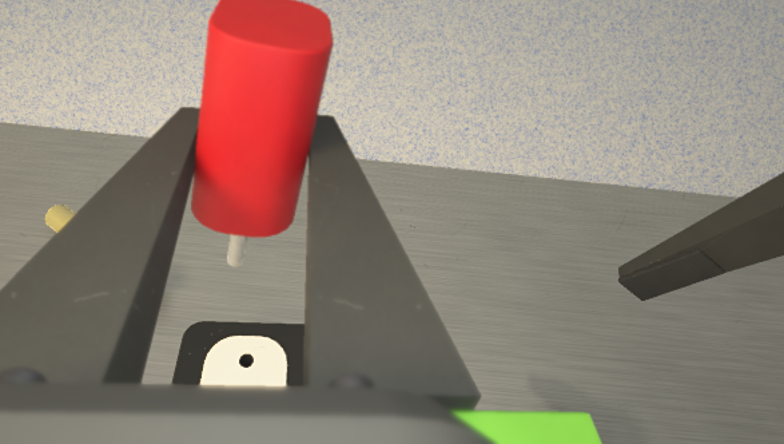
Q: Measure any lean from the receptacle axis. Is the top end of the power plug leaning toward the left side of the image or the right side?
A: Right side
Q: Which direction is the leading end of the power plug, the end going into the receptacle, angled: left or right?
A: left
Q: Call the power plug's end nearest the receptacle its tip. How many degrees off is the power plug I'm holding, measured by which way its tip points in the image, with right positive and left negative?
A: -8°
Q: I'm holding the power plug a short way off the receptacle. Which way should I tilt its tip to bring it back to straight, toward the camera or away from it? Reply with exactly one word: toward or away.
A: away
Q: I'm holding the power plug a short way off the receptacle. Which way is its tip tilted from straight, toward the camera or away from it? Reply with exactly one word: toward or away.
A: toward
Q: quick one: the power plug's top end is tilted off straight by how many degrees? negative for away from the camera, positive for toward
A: -6°
